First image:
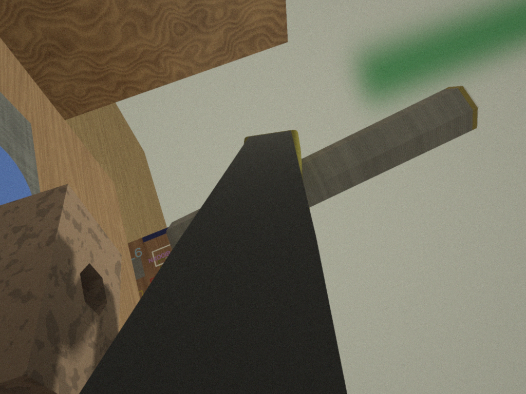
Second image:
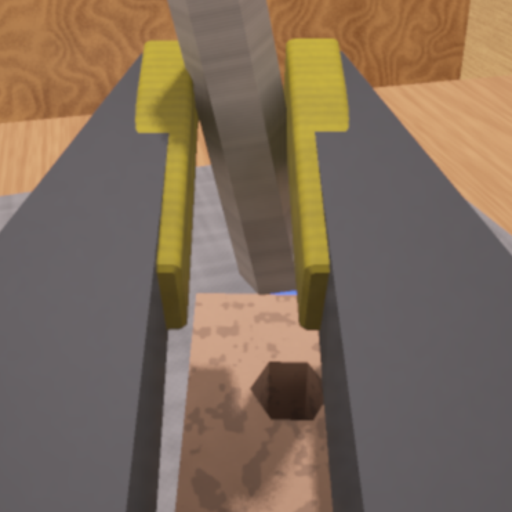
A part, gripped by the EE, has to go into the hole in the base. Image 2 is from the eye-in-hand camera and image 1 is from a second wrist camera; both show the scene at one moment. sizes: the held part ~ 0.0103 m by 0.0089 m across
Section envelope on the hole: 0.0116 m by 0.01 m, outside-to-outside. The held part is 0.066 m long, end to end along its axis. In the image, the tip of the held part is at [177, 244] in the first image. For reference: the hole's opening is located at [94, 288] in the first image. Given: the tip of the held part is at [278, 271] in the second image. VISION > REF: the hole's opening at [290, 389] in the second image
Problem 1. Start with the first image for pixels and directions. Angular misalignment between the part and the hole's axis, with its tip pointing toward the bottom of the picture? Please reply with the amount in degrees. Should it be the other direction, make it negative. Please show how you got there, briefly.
Tip at [177, 244]
50 mm back along its center line: [391, 141]
If it were straight, that would be at [392, 173]
The difference has a component of 28.5 px toward the top of the picture
At about 4.66 px/mm, that's 28.5 / 4.66 = 6.1 mm
Its tail end leans asin(6.1 / 50) = 7° that way, so its tip points toward the bottom of the picture
=> 7

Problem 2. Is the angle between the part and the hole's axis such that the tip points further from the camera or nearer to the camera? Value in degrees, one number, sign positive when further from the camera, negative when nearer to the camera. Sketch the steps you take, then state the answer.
If it were straight, the part would be seen about 79° from end-on
It's seen about 70° from end-on
Its tail end leans 79 - 70 = 9° nearer to the camera, so its tip points further from the camera
=> 9

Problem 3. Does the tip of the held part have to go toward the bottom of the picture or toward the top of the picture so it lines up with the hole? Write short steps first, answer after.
Tip at [177, 244], hole at [94, 288]
Gap along the axis ≈ 19.4 mm
Pushed straight in, it lands at [90, 273]
Its miss has a component of 16.0 px toward the top of the picture
Scale that way ≈ 4.7 px/mm
Offset = 16.0 / 4.7 = 3.4 mm
=> Down
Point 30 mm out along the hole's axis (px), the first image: [229, 243]
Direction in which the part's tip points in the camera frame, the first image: [-0.90, 0.43, 0.09]
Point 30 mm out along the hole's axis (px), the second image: [298, 220]
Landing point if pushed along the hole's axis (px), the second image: [275, 373]

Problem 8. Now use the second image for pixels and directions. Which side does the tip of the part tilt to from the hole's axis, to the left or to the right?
Right
